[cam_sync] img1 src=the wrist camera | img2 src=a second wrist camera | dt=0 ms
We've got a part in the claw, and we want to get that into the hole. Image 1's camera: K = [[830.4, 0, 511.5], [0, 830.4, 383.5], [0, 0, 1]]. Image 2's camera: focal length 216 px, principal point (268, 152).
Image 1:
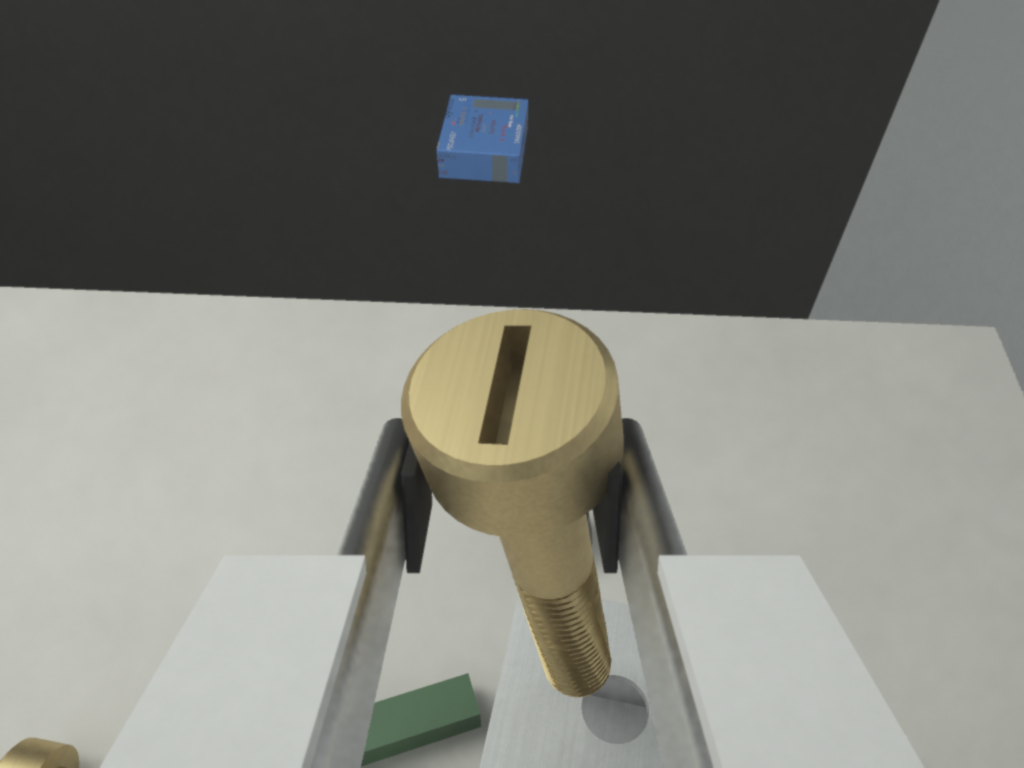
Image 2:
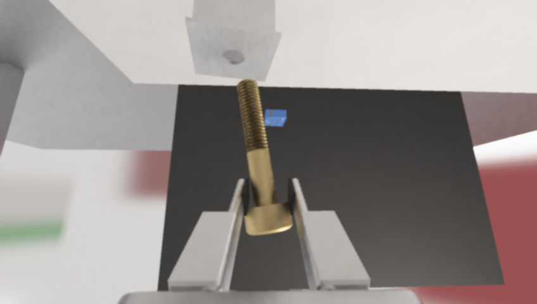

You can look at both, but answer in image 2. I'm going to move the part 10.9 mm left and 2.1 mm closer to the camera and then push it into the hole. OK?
No. Swing the part's rear end 9° left, pivoting on its tip. Then make that move, and push it straight in.
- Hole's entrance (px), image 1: (615, 708)
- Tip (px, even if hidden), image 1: (578, 664)
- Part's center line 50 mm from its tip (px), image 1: (553, 567)
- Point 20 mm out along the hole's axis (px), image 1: (623, 681)
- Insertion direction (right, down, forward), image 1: [0.00, 0.62, 0.78]
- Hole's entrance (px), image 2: (233, 57)
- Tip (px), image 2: (247, 84)
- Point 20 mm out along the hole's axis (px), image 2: (232, 81)
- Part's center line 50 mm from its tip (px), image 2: (257, 147)
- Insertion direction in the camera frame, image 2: [0.00, -0.97, 0.23]
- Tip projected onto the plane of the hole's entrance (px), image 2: (247, 60)
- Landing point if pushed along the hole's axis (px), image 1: (572, 693)
